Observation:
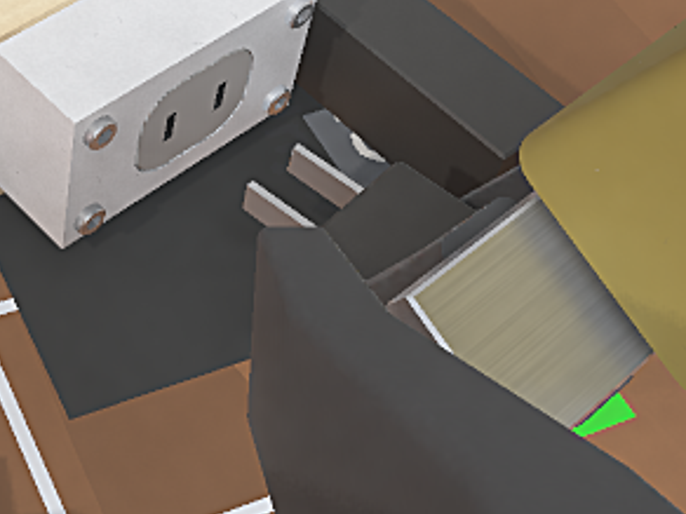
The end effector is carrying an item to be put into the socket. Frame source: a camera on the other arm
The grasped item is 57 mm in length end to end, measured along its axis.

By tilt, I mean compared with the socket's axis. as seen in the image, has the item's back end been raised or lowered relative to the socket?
it's been raised.
